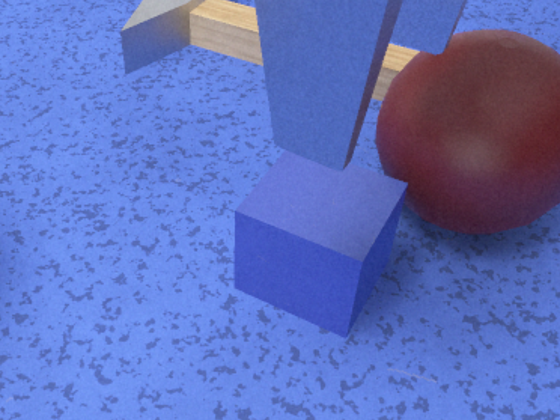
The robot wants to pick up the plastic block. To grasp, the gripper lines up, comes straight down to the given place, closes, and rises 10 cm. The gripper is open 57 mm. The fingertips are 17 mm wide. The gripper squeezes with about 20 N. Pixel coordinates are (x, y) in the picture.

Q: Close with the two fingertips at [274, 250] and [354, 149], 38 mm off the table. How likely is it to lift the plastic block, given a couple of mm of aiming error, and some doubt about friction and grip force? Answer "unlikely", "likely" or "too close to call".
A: too close to call
